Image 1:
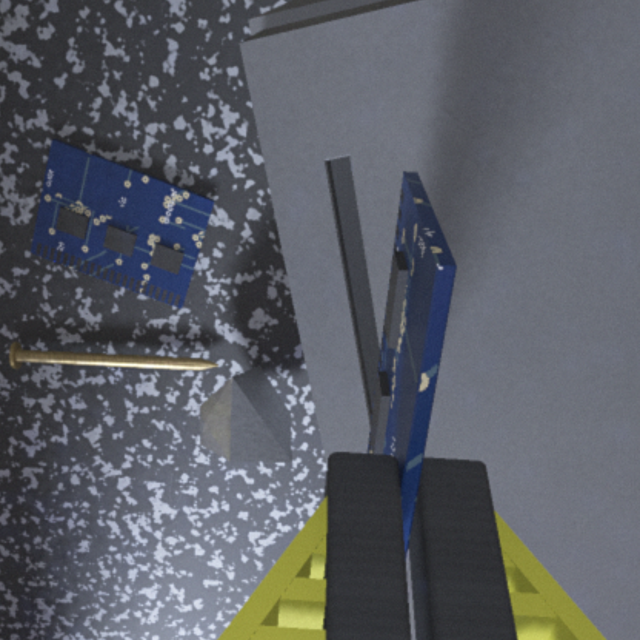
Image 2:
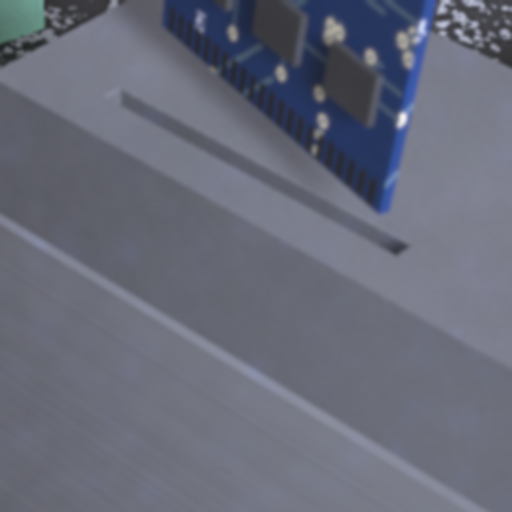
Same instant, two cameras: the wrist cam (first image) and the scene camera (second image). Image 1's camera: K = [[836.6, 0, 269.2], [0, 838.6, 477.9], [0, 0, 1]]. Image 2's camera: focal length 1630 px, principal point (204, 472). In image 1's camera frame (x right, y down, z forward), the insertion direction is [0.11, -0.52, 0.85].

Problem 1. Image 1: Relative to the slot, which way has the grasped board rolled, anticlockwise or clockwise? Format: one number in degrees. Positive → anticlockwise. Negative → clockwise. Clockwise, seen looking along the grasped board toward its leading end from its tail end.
-15

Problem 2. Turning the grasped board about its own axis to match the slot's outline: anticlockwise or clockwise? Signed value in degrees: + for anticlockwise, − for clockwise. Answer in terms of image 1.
15

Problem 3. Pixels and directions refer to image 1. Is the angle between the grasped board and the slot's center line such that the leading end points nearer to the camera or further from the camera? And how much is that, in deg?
1° nearer

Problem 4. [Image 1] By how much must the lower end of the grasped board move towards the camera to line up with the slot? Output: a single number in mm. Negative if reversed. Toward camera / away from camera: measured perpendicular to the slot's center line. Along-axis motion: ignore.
0

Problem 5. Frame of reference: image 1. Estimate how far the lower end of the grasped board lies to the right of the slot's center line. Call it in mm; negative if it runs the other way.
2

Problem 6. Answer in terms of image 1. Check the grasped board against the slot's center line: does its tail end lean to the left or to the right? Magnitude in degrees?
3° right

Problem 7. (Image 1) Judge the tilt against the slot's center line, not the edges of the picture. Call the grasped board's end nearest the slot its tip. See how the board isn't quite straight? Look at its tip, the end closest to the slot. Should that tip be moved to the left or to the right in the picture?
Right
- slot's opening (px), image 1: (367, 340)
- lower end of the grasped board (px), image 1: (385, 360)
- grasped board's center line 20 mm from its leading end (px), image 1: (396, 438)
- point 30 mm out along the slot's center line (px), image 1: (365, 450)
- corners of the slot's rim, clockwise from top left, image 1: (326, 160), (349, 156), (401, 487), (382, 490)
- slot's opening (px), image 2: (251, 166)
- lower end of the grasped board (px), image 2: (268, 114)
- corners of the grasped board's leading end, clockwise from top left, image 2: (163, 28), (173, 26), (387, 211), (376, 214)
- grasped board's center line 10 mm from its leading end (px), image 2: (279, 42)
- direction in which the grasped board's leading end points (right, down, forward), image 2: [-0.10, 0.71, 0.70]
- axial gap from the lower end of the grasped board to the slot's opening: 7 mm
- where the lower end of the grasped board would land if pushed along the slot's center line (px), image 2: (264, 160)
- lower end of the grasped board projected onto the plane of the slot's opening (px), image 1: (384, 339)

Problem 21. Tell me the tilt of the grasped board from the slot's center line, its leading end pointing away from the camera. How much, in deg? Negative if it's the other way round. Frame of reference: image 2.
-1

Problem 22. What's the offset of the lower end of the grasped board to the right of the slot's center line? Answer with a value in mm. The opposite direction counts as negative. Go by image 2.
2

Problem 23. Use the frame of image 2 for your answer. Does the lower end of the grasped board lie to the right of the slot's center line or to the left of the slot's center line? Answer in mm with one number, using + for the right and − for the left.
2
